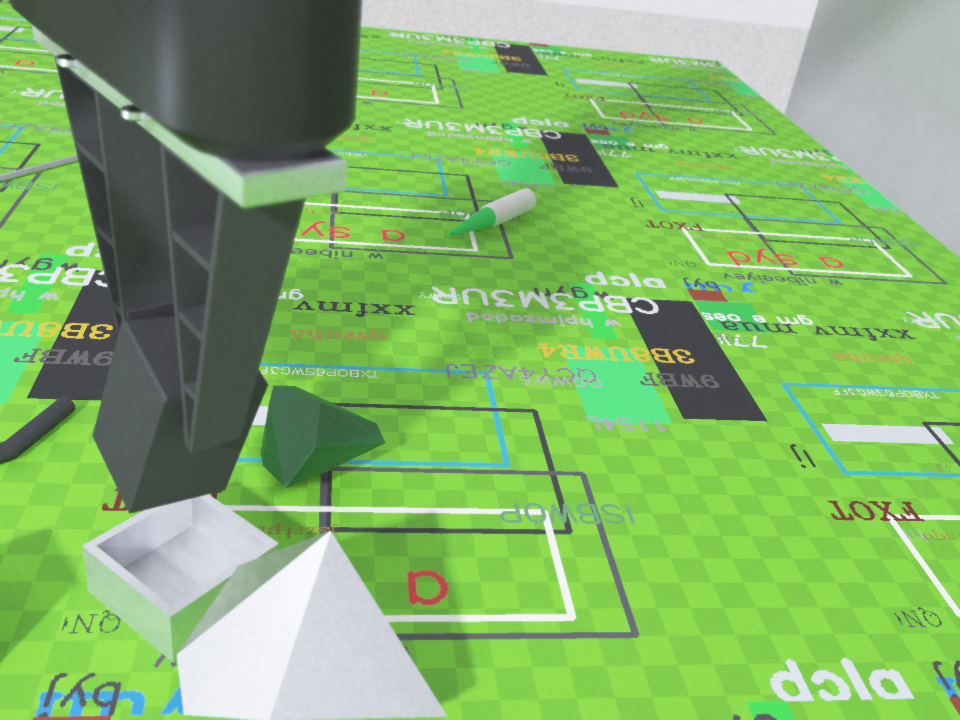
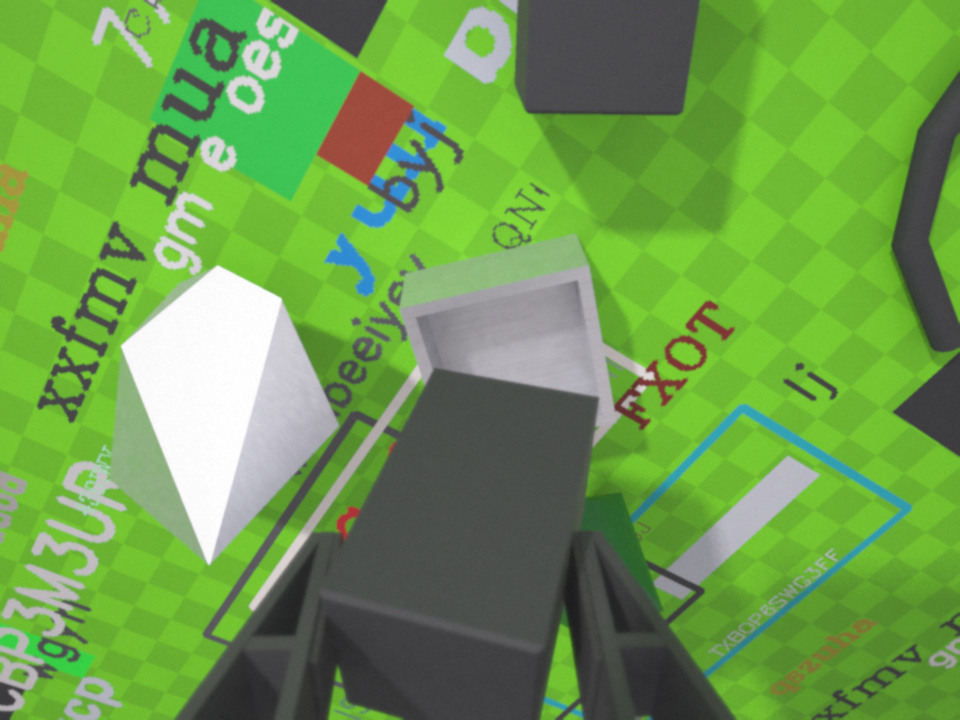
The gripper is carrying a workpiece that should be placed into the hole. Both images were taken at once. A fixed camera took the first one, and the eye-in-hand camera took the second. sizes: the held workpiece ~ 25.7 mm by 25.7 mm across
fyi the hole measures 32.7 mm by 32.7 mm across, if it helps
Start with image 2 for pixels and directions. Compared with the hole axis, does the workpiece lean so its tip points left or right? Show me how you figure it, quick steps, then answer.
Tip at (513, 439)
30 mm back along its center line: (460, 595)
If it were straight, that would be at (528, 580)
The difference has a component of 70.9 px left
At about 7.74 px/mm, that's 70.9 / 7.74 = 9.2 mm
Its tail end leans asin(9.2 / 30) = 18° that way, so its tip points right
Final answer: Right
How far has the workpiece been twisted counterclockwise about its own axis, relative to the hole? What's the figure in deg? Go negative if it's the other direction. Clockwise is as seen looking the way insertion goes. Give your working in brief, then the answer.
Across its tip, its midline runs from (442, 425) to (587, 454)
Matched to the hole, that would run from (444, 439) to (587, 439)
So it's rolled about 15° clockwise
Final answer: -15
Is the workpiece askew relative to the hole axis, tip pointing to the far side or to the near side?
Near side
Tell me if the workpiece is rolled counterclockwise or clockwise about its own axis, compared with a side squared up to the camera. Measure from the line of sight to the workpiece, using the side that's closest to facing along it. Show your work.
Across its tip, its midline runs from (442, 425) to (587, 454)
Square to the camera, that would run from (443, 415) to (584, 464)
So it's rolled about 12° counterclockwise
Final answer: Counterclockwise
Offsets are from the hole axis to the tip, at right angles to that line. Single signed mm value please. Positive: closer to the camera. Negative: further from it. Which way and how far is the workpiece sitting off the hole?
6.1
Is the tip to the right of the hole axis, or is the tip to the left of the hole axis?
Left
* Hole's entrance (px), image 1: (182, 544)
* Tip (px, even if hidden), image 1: (158, 465)
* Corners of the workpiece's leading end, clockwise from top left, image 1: (95, 439), (184, 422), (221, 490), (130, 512)
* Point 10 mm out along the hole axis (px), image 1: (180, 517)
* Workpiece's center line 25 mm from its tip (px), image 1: (180, 400)
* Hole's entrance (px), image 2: (513, 368)
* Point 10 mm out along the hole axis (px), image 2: (516, 394)
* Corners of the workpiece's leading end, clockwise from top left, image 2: (439, 368), (595, 396), (580, 504), (444, 475)
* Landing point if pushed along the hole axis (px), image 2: (502, 343)
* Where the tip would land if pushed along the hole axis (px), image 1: (165, 557)
